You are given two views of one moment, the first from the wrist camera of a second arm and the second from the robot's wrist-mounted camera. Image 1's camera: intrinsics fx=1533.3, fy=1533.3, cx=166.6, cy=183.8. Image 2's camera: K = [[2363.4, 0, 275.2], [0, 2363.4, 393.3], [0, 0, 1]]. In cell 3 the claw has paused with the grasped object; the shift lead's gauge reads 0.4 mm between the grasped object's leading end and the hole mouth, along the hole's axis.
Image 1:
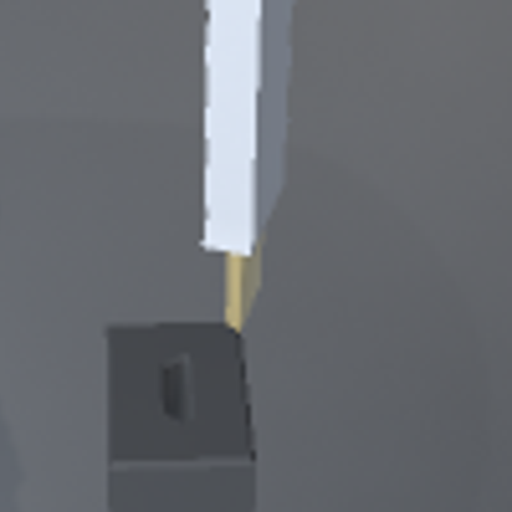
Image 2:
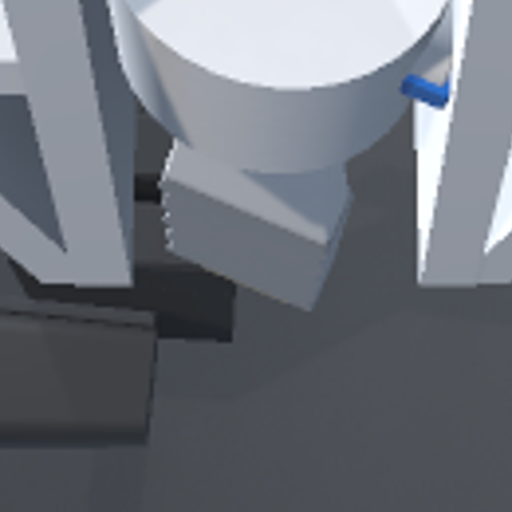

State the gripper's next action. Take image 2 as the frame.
Twist the grasped object 20 deg counterclockwise, as seen from its tail end. Move the grasped object 8.3 mm left and 6.1 mm up in the image. Then guide it straight in.
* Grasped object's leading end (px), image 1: x=242, y=306
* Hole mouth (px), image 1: x=177, y=388
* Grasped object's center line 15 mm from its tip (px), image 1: x=247, y=151
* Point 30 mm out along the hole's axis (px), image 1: x=177, y=41
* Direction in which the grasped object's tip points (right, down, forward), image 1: [0.00, 0.81, 0.58]
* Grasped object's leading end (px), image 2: x=249, y=276
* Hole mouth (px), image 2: x=126, y=188
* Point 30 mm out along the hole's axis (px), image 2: x=105, y=88
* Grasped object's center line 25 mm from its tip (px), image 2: x=254, y=211
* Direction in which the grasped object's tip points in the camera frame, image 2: [-0.02, 0.10, 0.99]
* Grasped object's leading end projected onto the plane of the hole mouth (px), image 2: x=248, y=277
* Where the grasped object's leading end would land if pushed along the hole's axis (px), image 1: x=242, y=310
